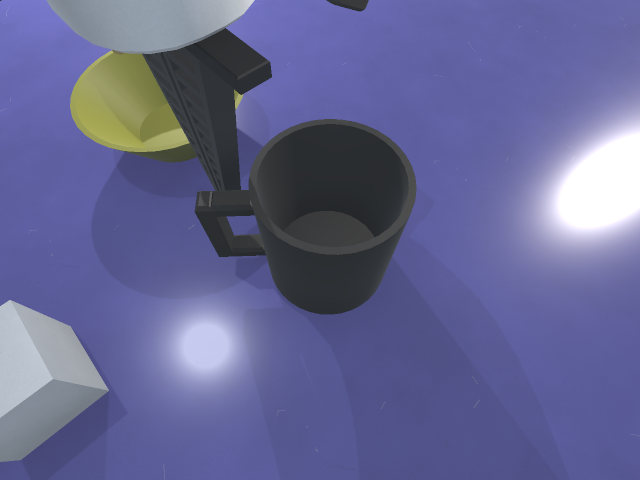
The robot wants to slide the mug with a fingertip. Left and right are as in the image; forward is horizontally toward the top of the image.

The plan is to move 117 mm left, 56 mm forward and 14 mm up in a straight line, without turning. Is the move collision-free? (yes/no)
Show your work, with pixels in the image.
Path of the gripper's tip: (228, 192) to (47, 104)
Height above the table: 40 mm to 54 mm
Nothing is in the way.
Answer: yes
